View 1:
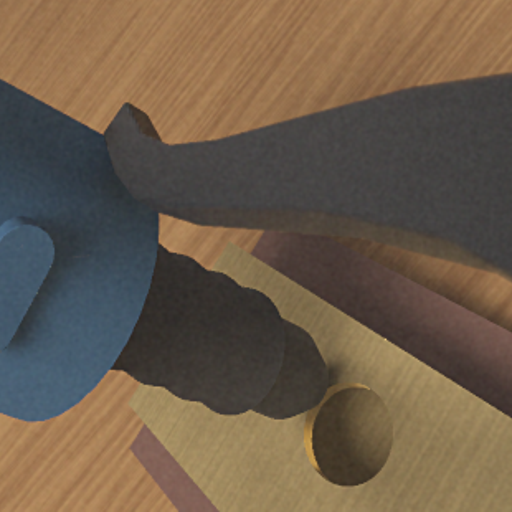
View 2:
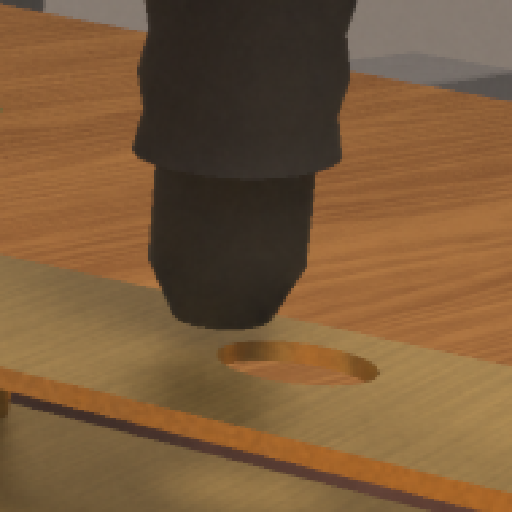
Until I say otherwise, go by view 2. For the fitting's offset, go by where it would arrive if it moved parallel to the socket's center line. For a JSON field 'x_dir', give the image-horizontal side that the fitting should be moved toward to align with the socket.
right
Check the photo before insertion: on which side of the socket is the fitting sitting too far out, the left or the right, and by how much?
The left, 8.2 mm
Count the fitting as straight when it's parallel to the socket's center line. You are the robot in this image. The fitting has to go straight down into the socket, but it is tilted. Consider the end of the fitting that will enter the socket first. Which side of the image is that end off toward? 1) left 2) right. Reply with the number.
2
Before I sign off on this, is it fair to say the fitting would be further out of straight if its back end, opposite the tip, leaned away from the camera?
No
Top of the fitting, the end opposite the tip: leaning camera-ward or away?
Camera-ward
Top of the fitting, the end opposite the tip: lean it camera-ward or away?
Away
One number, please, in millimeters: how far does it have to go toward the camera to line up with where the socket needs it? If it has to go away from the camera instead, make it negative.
+6.5 mm
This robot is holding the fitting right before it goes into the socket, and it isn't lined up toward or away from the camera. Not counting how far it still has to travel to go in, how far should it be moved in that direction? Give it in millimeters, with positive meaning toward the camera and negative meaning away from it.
+6.5 mm
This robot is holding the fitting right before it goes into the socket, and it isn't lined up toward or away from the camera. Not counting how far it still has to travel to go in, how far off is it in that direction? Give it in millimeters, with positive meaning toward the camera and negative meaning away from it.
-6.5 mm
